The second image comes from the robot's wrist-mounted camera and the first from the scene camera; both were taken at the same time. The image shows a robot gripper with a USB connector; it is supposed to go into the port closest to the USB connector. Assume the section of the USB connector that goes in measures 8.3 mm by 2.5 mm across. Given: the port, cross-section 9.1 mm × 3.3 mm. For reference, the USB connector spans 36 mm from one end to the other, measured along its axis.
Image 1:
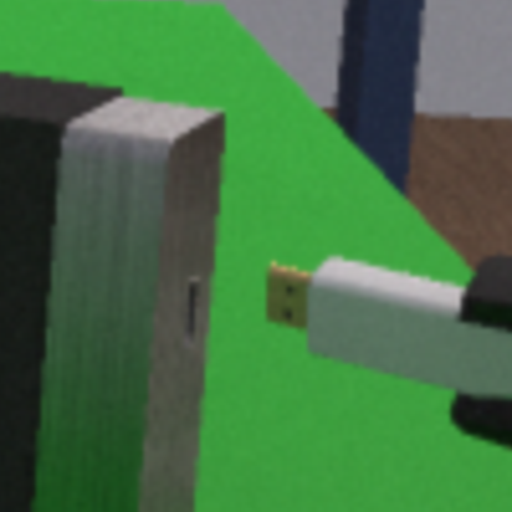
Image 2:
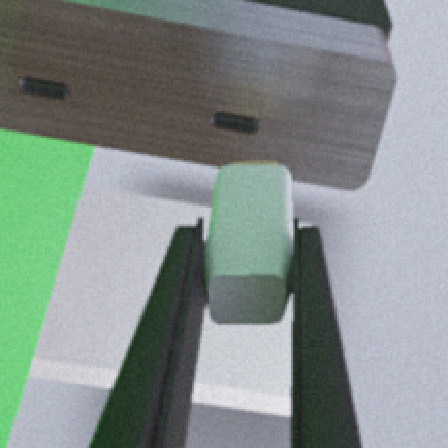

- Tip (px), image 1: (269, 292)

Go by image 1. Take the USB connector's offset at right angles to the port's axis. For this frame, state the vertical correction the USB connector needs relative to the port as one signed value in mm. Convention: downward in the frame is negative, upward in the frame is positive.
-4.6 mm

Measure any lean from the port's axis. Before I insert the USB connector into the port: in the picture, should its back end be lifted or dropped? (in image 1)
Lifted

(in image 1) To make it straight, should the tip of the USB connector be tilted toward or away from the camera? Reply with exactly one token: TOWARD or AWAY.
TOWARD

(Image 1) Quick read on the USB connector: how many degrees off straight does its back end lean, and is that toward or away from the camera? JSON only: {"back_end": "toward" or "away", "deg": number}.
{"back_end": "toward", "deg": 8}

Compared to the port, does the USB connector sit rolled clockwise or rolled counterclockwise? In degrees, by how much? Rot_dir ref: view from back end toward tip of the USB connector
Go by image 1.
12° counterclockwise

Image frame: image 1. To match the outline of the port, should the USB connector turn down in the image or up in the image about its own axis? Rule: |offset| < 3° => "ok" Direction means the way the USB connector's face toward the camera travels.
Up
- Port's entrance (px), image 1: (190, 314)
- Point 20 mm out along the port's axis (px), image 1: (339, 340)
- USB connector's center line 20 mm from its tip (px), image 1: (414, 328)
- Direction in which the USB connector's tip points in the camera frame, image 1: [-0.80, -0.17, 0.58]
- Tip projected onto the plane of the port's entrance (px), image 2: (256, 135)
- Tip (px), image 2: (254, 167)
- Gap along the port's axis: 9.9 mm
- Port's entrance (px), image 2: (235, 122)
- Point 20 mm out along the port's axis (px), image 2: (229, 192)
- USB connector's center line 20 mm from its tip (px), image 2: (251, 231)
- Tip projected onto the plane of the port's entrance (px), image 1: (197, 280)

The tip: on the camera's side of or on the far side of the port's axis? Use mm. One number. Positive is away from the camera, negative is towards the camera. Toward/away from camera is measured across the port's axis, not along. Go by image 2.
2.4

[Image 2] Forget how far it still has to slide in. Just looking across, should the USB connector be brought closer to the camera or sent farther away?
closer

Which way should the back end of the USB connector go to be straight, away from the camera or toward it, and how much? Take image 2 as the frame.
Away from the camera, 9 degrees.

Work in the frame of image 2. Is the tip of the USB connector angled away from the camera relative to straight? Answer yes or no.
yes
